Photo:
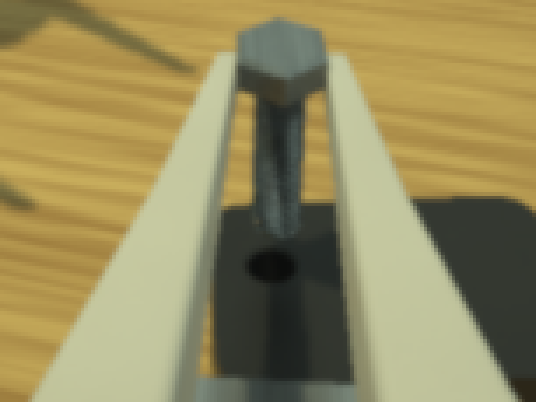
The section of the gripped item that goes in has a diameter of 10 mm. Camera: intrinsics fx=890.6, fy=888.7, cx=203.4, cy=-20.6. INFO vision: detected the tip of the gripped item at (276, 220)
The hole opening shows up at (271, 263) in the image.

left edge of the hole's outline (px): (246, 262)
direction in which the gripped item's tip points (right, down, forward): [0.03, 0.84, 0.54]
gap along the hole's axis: 10 mm
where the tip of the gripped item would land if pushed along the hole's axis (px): (275, 260)

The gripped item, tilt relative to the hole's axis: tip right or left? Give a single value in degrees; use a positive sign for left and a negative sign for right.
0

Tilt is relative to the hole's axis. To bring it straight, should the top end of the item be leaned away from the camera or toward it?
Lean it 10 degrees away from the camera.

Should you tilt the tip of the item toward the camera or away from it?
toward
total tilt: 10 deg
